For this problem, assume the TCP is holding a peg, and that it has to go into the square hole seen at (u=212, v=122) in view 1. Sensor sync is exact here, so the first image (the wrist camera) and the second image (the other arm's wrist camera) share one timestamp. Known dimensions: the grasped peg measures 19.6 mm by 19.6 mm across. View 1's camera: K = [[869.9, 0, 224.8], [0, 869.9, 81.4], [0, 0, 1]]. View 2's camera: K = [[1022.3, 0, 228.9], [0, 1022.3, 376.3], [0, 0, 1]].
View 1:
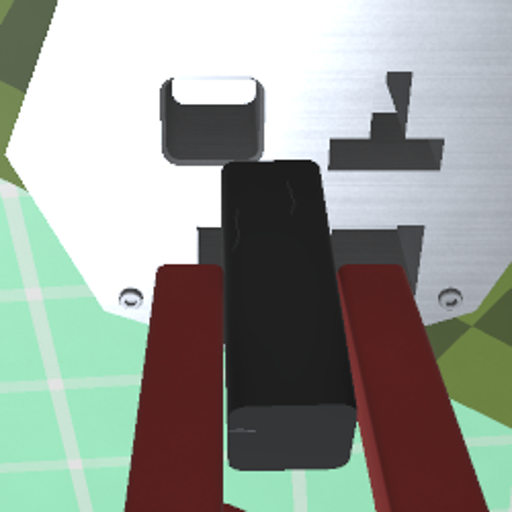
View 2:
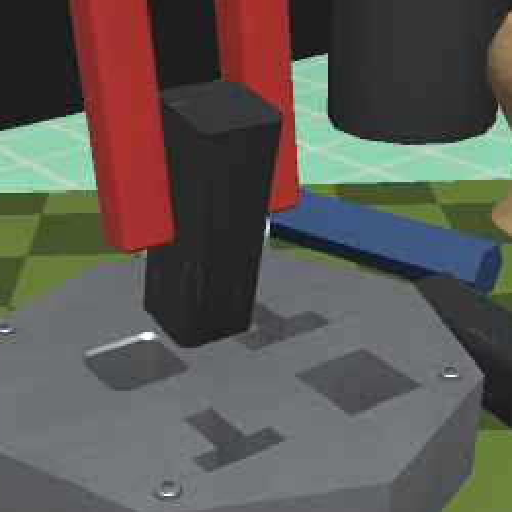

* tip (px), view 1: (269, 195)
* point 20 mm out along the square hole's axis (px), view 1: (211, 176)
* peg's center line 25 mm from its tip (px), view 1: (278, 297)
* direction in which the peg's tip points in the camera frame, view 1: [-0.03, -0.63, 0.77]
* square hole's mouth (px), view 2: (136, 360)
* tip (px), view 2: (197, 315)
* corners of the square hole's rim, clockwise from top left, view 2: (79, 356), (151, 332), (193, 366), (119, 392)
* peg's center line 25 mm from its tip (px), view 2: (207, 222)
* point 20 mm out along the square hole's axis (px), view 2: (130, 285)
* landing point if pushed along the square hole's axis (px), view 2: (198, 363)
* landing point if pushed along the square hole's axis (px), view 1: (266, 160)
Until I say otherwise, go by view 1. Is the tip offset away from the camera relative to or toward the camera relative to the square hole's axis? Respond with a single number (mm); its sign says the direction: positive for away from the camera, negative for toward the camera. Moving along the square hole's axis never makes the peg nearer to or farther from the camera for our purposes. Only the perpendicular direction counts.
+9.8
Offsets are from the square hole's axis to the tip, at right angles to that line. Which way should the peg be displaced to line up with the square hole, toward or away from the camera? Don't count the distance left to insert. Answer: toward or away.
toward
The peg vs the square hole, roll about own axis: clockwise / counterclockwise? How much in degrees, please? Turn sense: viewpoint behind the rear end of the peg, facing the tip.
0.0°
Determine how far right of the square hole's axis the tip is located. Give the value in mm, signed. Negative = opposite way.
+11.3
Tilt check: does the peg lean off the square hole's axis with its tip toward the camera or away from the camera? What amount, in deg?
toward, 11.3°
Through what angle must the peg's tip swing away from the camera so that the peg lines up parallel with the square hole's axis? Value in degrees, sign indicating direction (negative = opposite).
+11.3
